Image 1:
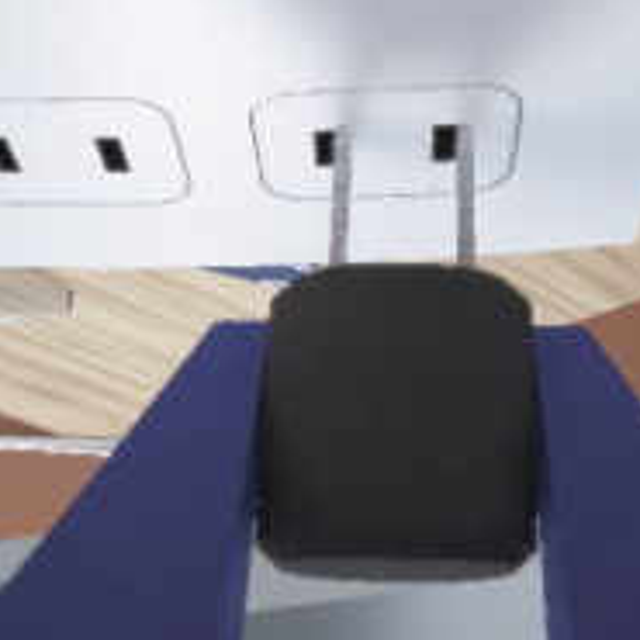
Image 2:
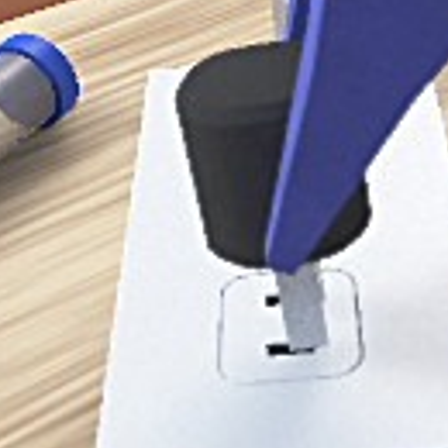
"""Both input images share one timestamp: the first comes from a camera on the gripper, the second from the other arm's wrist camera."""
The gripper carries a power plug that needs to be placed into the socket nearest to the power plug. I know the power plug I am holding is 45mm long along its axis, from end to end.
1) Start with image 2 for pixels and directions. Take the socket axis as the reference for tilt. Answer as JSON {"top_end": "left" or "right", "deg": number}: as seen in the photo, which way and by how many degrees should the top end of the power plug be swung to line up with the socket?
{"top_end": "right", "deg": 5}
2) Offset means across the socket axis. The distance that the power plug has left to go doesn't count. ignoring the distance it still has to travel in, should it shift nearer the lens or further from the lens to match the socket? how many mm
further from the lens, 1.9 mm
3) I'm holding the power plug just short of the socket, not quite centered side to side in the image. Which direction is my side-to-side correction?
Leftward.
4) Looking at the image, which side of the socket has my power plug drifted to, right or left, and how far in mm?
Right, 3.0 mm
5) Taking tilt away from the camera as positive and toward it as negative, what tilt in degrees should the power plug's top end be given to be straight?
-4°
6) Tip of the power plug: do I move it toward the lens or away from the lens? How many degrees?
Away from the lens, 4°
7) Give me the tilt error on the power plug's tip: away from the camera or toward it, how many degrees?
Toward the camera, 4°
